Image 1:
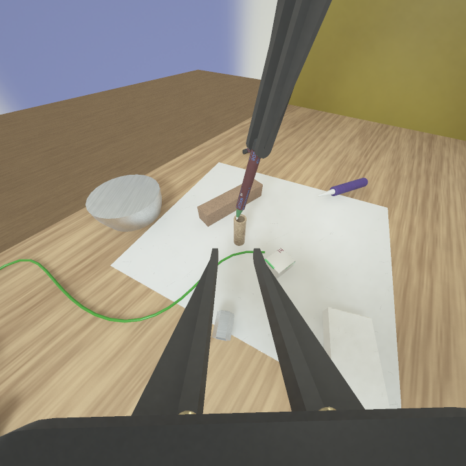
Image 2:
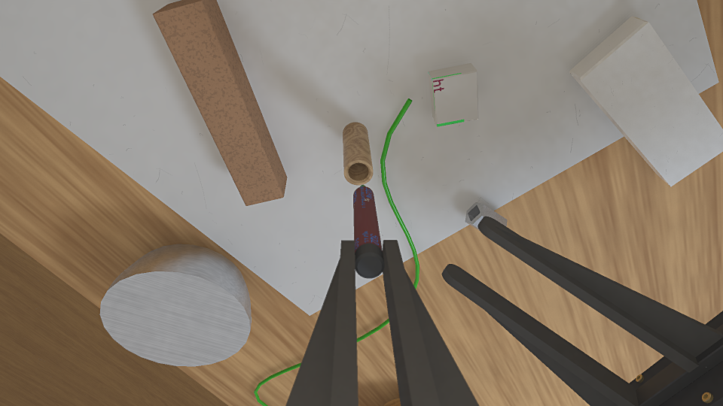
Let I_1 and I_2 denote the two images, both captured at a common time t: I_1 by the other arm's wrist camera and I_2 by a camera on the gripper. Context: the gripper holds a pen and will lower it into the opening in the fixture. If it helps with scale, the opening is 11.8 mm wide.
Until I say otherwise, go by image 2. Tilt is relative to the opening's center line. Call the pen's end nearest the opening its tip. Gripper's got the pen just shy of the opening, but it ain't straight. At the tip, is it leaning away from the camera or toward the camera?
Away
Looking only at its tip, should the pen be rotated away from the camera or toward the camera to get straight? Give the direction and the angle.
Toward the camera, 14°
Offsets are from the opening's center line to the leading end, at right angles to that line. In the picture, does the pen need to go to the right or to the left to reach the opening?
It needs to go to the left.
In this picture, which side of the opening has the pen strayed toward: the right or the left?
It has strayed toward the right.
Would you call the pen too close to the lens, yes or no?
No
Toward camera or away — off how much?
6.3 mm away from the camera.
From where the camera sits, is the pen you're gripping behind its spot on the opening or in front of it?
Behind
